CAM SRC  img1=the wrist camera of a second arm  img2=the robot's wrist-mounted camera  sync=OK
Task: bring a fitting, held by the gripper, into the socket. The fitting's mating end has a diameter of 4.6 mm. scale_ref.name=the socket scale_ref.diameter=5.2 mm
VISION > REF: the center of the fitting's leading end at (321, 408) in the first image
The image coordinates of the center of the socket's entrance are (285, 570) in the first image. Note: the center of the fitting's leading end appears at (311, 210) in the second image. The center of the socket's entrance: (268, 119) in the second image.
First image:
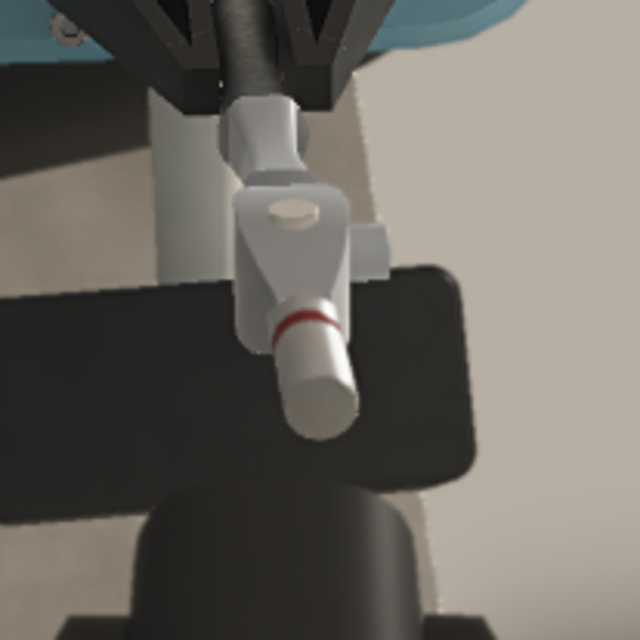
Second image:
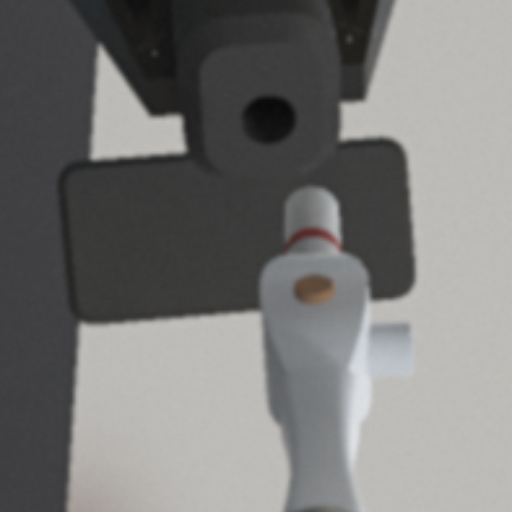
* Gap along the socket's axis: 15.9 mm
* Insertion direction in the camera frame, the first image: [0.00, 0.56, -0.83]
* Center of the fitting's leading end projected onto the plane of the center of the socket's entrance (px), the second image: (293, 116)
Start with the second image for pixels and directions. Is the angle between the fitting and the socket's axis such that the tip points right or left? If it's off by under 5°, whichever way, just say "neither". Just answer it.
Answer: neither
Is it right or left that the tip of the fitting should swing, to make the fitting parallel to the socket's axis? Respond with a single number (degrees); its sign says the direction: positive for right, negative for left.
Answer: -4
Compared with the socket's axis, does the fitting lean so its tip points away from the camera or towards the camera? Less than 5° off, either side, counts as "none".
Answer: Away
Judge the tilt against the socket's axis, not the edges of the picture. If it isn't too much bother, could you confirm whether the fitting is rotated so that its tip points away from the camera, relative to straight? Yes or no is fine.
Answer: Yes
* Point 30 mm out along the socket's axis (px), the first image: (282, 285)
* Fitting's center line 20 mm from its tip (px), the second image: (315, 331)
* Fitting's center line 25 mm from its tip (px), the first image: (286, 244)
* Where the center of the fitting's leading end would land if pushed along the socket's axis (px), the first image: (327, 572)
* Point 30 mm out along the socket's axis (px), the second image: (300, 313)
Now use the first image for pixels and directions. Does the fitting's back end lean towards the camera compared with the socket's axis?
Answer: No
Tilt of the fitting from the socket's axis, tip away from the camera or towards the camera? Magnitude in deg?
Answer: Towards, 6°
